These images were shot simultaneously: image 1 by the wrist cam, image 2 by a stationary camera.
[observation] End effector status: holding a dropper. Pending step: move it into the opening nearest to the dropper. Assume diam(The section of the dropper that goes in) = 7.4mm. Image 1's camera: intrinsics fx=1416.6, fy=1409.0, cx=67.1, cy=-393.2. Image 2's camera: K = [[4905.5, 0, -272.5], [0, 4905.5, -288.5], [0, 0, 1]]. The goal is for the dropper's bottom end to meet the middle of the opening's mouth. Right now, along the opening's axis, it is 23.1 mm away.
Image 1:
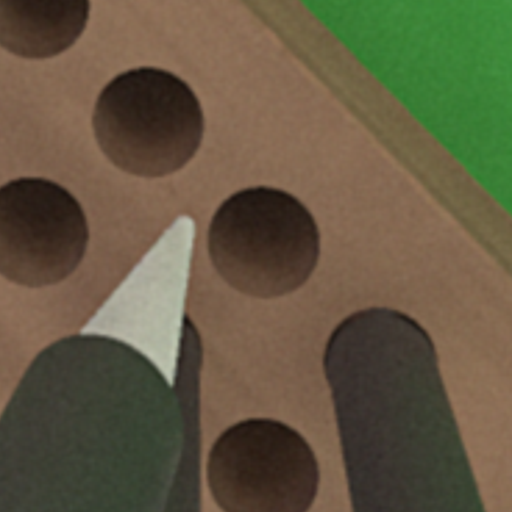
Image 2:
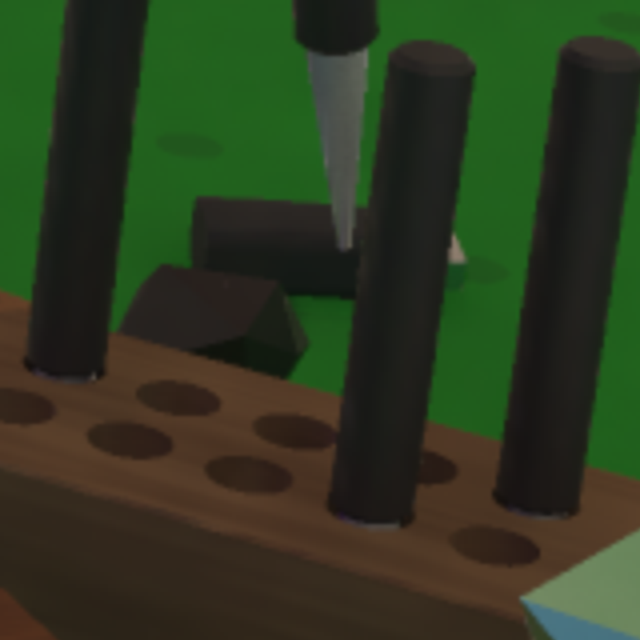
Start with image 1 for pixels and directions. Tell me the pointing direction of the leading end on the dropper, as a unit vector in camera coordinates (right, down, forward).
[0.26, 0.01, 0.97]
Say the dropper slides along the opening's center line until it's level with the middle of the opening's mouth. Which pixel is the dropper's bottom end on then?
(186, 118)
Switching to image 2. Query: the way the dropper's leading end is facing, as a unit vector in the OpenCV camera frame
[0.08, 0.94, 0.32]
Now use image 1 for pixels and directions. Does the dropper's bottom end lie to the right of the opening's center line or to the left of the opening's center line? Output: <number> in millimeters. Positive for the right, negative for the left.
3.4
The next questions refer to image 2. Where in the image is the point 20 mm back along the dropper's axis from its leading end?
(338, 88)
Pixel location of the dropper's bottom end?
(345, 246)
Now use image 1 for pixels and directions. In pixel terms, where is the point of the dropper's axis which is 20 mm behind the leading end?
(125, 359)
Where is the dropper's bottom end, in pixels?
(184, 226)
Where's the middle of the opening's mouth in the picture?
(148, 122)
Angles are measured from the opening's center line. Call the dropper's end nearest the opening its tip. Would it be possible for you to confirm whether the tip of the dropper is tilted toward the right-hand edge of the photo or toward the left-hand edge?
It is tilted toward the right-hand edge.
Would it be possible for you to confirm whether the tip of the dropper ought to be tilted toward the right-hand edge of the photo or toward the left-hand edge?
It ought to be tilted toward the left-hand edge.
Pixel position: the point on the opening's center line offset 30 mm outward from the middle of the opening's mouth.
(134, 272)
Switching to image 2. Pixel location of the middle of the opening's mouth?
(295, 431)
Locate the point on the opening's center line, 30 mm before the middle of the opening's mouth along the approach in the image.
(326, 194)
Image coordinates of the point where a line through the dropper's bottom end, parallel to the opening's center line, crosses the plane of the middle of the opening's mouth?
(320, 428)
